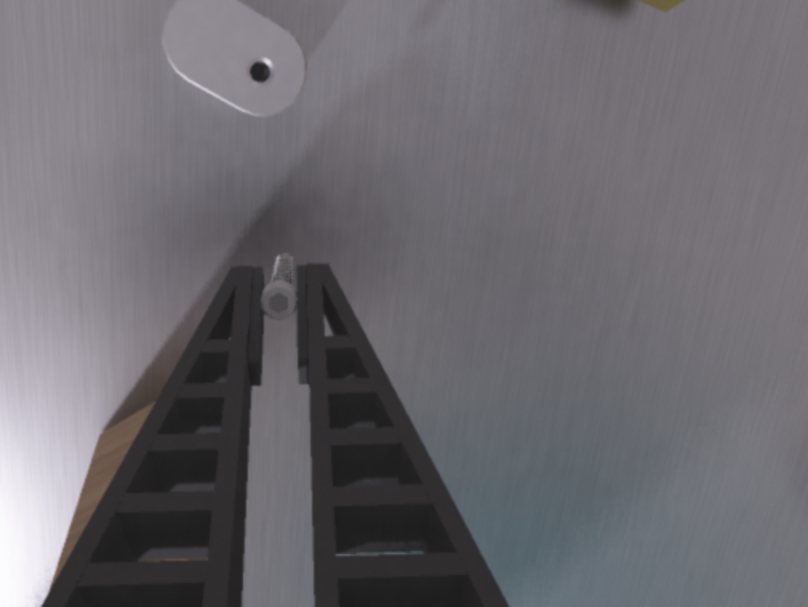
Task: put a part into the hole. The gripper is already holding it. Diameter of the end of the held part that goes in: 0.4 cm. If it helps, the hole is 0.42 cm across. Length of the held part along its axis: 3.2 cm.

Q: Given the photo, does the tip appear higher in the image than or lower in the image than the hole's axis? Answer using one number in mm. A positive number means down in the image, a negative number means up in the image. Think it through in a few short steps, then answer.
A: Tip at (285, 261), hole at (260, 72)
Gap along the axis ≈ 6.9 mm
Pushed straight in, it lands at (282, 253)
Its miss has a component of 181.4 px down in the image
Scale that way ≈ 4.76 px/mm
Offset = 181.4 / 4.76 = 38.1 mm
Answer: 38.1

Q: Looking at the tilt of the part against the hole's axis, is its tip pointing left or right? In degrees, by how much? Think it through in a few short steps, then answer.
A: Tip at (285, 261)
30 mm back along its center line: (279, 299)
If it were straight, that would be at (301, 307)
The difference has a component of 21.5 px left
At about 5.83 px/mm, that's 21.5 / 5.83 = 3.7 mm
Its tail end leans asin(3.7 / 30) = 7° that way, so its tip points right
Answer: 7° right

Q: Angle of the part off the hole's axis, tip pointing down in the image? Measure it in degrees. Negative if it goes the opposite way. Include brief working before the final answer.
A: Tip at (285, 261)
30 mm back along its center line: (279, 299)
If it were straight, that would be at (301, 307)
The difference has a component of 9.0 px up in the image
At about 5.55 px/mm, that's 9.0 / 5.55 = 1.6 mm
Its tail end leans asin(1.6 / 30) = 3° that way, so its tip points down in the image
Answer: 3
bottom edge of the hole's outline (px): (260, 82)
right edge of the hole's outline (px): (270, 72)
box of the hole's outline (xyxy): [250, 61, 270, 82]
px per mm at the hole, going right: 4.9
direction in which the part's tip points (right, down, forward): [0.00, -0.27, 0.96]
